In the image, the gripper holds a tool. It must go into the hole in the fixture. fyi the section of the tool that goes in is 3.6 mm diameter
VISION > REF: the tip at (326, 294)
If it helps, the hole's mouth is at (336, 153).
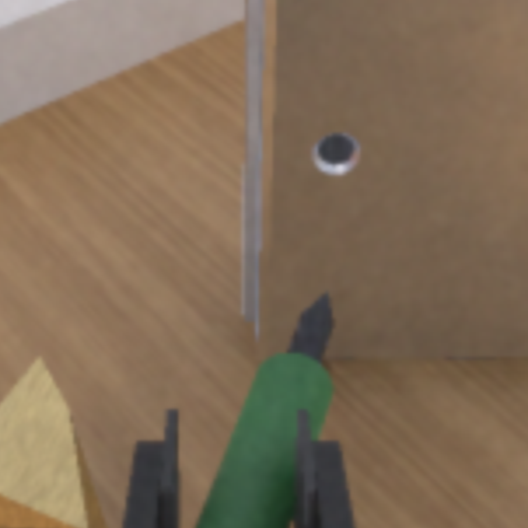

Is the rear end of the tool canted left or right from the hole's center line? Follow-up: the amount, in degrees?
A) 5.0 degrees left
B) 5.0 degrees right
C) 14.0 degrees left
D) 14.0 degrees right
C
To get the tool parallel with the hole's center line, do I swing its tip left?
Yes
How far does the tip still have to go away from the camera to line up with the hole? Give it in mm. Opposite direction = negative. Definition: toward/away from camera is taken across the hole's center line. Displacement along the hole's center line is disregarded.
1.3
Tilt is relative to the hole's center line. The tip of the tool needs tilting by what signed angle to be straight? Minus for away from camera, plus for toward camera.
+8.8°
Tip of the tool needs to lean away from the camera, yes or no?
No
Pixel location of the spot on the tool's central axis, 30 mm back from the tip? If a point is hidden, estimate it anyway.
(263, 471)
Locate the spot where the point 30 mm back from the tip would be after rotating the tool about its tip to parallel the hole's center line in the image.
(349, 505)
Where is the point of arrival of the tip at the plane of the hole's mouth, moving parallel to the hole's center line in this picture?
(310, 148)
